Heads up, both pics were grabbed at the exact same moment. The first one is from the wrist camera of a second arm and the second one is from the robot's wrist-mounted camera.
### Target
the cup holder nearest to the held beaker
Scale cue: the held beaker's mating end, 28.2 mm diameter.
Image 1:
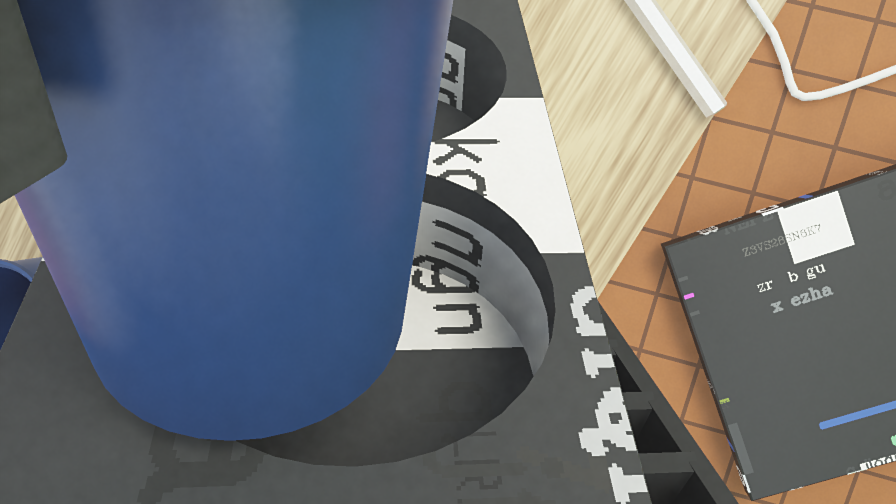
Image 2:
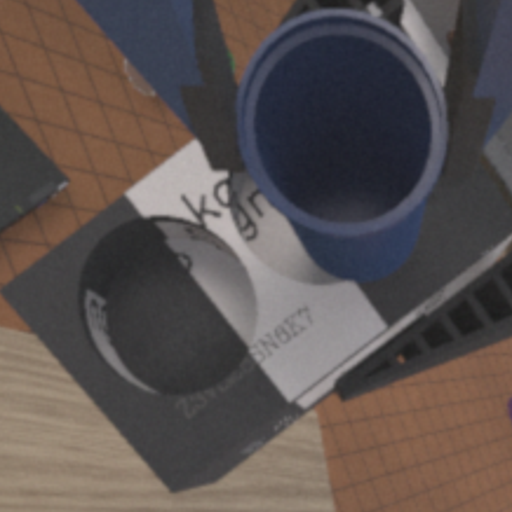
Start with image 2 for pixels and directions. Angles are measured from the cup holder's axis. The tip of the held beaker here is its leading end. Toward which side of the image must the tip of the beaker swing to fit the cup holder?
Left

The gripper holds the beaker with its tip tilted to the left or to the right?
The tip is tilted to the right.

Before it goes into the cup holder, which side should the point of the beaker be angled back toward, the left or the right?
It should be angled back toward the left.

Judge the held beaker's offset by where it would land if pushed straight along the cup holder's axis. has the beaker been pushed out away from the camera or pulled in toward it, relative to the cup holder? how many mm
pulled in toward the camera, 5.8 mm

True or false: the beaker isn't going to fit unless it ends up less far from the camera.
False

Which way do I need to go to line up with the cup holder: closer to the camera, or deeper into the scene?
Deeper into the scene.

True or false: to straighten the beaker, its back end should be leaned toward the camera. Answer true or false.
true

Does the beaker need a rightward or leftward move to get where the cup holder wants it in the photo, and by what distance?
Leftward, 9.0 mm

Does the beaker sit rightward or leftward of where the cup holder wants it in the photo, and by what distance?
Rightward, 9.0 mm
